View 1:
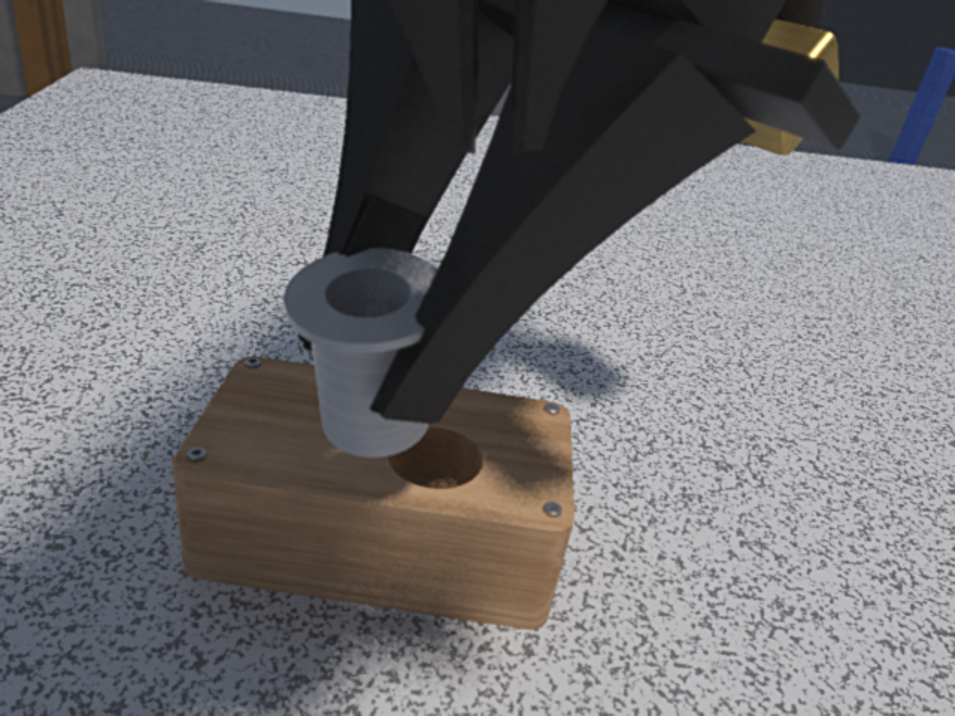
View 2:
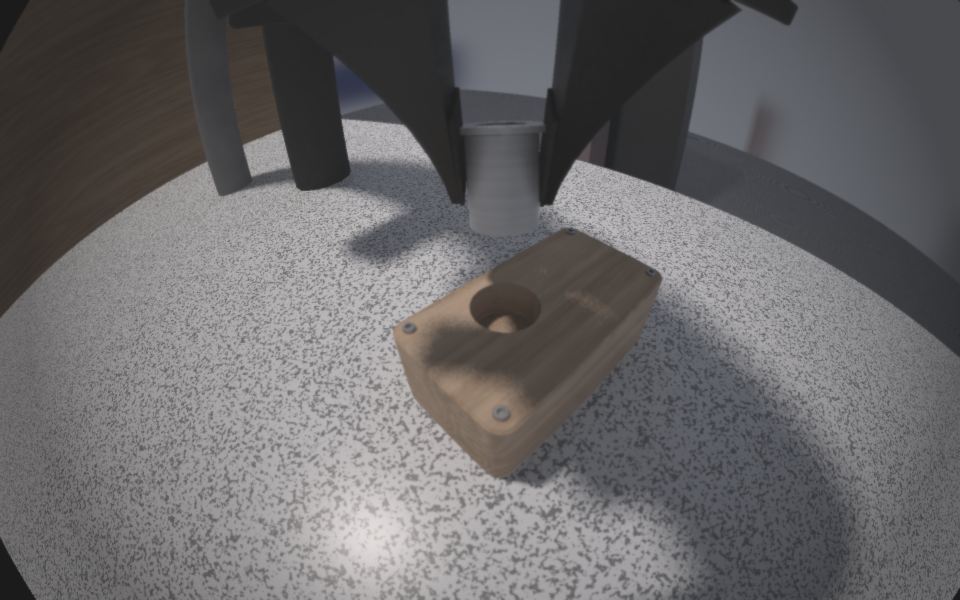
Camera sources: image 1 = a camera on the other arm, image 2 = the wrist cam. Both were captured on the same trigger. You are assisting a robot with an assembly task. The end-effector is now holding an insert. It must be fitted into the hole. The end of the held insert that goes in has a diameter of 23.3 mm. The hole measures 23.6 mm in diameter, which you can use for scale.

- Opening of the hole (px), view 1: [435, 456]
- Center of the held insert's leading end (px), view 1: [376, 417]
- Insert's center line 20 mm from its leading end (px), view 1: [371, 346]
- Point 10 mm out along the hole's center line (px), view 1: [439, 424]
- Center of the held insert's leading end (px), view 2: [504, 223]
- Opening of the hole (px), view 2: [505, 305]
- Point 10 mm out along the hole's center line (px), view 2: [506, 282]
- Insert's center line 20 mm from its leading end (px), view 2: [502, 165]
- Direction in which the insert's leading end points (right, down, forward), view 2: [0.04, 0.85, 0.53]
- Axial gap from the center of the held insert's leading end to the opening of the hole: 19.8 mm
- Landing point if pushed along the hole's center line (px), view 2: [503, 270]
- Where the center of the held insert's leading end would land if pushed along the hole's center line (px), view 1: [371, 486]
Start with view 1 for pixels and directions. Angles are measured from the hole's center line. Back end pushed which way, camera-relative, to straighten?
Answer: Away from the camera.
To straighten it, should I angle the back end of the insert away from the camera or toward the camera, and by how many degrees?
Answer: Away from the camera, 7.8 degrees
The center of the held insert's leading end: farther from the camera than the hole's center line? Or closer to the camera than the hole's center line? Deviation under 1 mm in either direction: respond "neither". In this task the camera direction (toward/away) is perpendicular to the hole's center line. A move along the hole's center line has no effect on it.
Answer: Closer
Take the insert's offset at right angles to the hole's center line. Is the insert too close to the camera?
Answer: Yes.
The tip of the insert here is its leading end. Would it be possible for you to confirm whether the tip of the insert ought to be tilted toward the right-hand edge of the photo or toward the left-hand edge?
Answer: It ought to be tilted toward the left-hand edge.
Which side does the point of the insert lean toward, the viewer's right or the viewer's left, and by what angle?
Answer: The viewer's right, 5.3°
